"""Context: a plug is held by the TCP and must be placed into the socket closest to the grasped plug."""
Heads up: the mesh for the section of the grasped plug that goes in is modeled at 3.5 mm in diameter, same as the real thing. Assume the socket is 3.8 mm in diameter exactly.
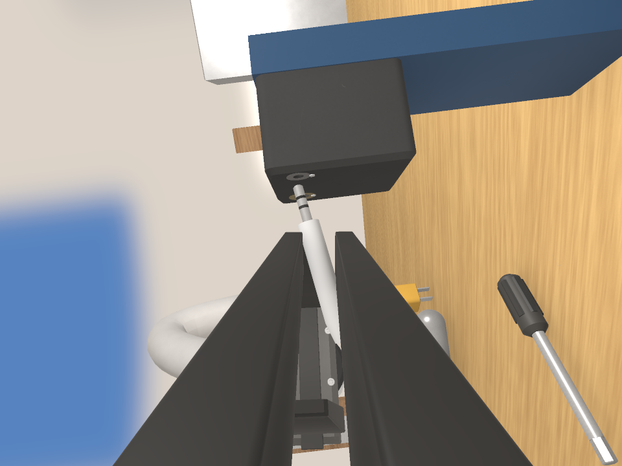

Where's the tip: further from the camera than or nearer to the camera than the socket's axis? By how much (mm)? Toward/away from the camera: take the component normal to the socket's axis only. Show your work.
Tip at (297, 186), socket at (298, 176)
Gap along the axis ≈ 2.3 mm
Pushed straight in, it lands at (296, 179)
Its miss has a component of 2.9 px further from the camera
Scale that way ≈ 0.82 px/mm
Offset = 2.9 / 0.82 = 3.5 mm
Answer: further, 3.5 mm
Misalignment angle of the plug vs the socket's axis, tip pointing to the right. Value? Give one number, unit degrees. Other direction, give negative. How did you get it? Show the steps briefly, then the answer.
Tip at (297, 186)
50 mm back along its center line: (338, 325)
If it were straight, that would be at (314, 330)
The difference has a component of 24.0 px to the right
At about 3.02 px/mm, that's 24.0 / 3.02 = 7.9 mm
Its rear end leans asin(7.9 / 50) = 9° that way, so its tip points to the left
Answer: -9
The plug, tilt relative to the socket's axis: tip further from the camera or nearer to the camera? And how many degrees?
further, 4°
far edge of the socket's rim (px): (298, 178)
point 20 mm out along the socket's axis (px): (305, 233)
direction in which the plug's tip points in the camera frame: [-0.27, -0.94, 0.20]
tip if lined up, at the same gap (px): (299, 183)
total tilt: 10°
